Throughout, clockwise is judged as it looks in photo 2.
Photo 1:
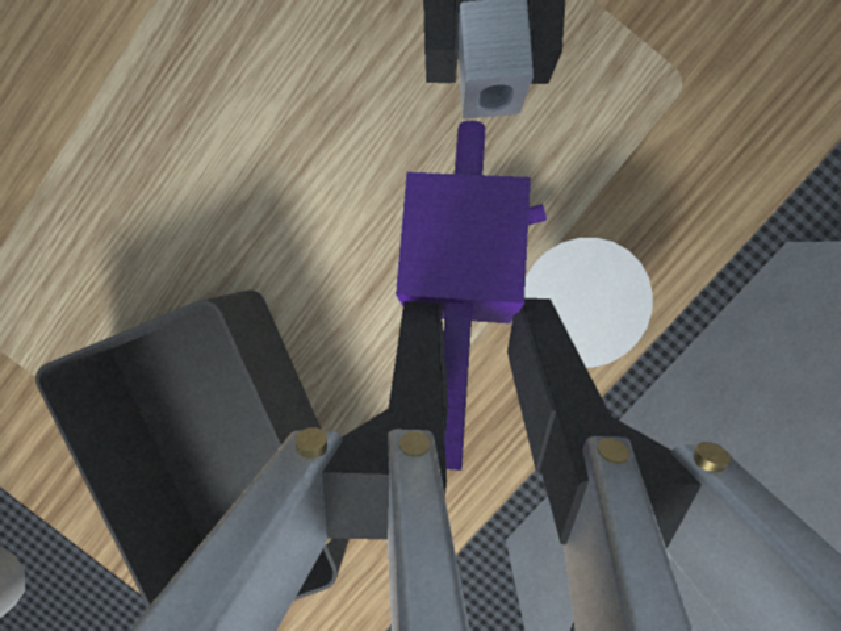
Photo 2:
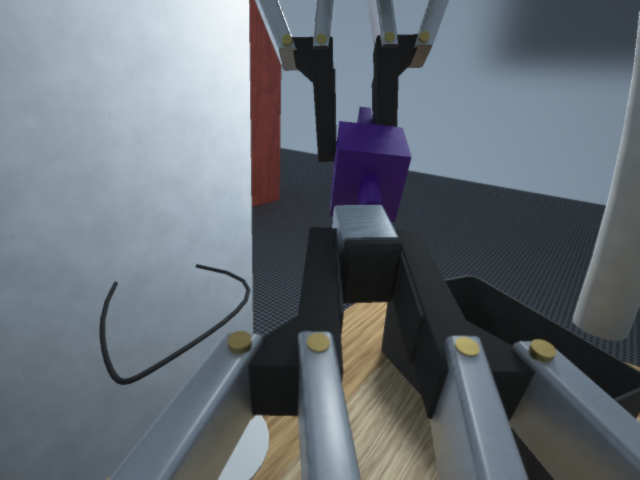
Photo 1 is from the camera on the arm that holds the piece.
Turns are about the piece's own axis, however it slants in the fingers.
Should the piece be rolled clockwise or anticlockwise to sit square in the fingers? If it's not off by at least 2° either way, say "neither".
Anticlockwise
